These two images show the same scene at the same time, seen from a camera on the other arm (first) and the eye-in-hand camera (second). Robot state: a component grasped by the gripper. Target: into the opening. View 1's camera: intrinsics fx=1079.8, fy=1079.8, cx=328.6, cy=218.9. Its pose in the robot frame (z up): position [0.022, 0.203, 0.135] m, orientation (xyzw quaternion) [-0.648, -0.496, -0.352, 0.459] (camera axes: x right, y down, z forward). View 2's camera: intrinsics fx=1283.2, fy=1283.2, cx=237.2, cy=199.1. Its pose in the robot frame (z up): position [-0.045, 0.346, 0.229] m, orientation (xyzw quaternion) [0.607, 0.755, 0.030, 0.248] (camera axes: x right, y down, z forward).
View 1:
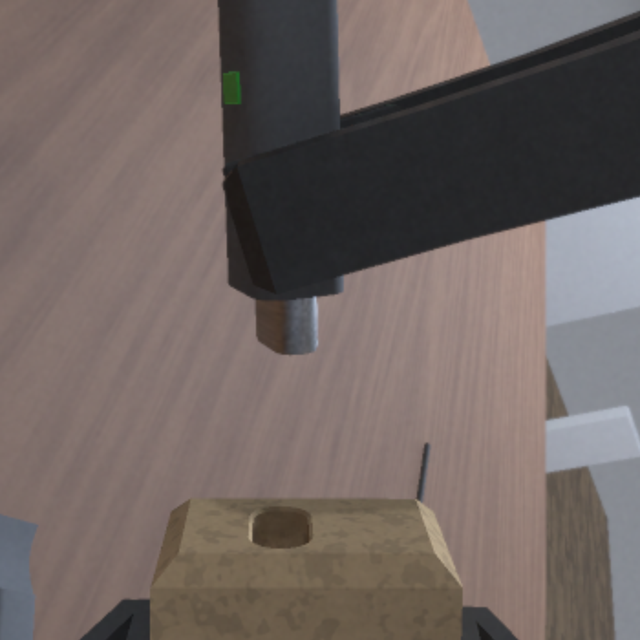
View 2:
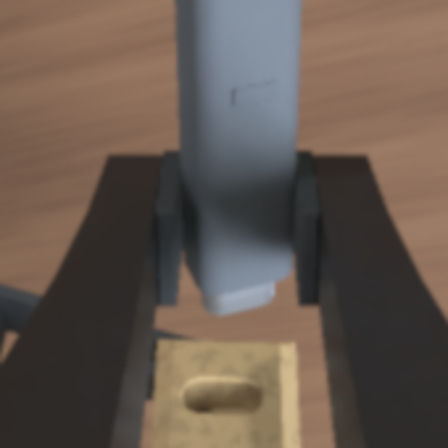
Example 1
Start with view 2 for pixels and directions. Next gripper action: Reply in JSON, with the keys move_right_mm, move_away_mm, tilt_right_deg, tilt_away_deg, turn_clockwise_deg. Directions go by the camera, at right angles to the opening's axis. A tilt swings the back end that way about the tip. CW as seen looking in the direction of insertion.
{"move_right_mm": -1.5, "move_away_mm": 0.3, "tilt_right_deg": 2, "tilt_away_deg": -3, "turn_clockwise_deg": 21}
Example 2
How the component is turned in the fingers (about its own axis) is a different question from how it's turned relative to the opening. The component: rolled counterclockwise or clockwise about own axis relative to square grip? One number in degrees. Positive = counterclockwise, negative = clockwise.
21
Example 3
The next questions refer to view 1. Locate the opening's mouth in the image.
(280, 526)
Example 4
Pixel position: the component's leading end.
(286, 344)
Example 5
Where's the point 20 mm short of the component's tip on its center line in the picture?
(281, 153)
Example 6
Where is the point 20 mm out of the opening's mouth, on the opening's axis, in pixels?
(283, 338)
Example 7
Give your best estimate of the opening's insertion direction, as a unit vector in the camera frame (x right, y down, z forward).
[-0.02, 0.99, 0.10]
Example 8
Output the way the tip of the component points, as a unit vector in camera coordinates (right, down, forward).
[0.02, 0.99, 0.14]
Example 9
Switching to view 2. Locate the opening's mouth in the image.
(222, 395)
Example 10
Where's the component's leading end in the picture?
(237, 299)
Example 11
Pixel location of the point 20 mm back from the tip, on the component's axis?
(237, 173)
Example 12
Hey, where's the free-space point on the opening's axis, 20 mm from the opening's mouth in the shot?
(226, 292)
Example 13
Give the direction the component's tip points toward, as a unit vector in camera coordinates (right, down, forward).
[0.00, 0.79, 0.62]
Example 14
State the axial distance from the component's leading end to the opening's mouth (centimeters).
1.91
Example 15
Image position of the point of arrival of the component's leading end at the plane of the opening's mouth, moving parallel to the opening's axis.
(232, 397)
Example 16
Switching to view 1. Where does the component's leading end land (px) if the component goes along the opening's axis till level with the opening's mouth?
(283, 520)
